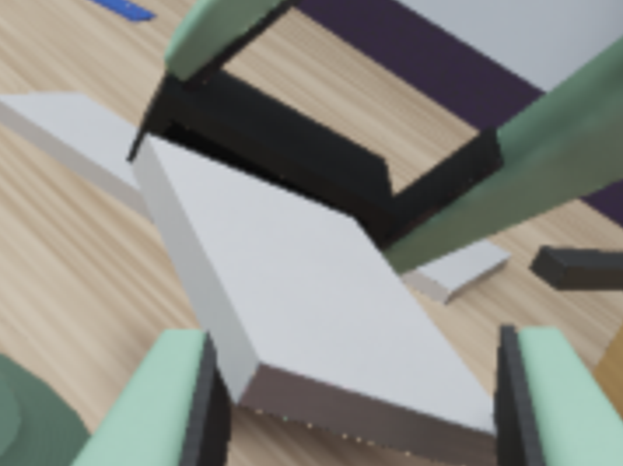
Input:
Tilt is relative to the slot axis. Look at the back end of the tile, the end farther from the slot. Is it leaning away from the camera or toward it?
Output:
Away
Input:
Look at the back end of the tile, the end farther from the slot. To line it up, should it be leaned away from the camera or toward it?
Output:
Toward it
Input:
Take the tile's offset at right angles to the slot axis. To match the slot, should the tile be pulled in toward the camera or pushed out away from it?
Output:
Pushed out
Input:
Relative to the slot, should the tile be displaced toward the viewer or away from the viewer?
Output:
Away from the viewer
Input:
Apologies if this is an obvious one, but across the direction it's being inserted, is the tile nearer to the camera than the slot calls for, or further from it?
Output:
nearer
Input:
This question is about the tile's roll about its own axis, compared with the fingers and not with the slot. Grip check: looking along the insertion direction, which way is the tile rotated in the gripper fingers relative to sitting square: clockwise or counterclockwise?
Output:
Clockwise
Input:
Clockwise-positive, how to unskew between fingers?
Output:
-31°
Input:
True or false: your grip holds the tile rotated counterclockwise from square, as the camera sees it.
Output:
False
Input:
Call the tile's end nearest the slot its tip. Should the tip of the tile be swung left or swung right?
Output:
It should be swung right.
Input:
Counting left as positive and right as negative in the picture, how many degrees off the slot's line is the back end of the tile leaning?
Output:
-17°
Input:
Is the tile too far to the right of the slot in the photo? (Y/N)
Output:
N
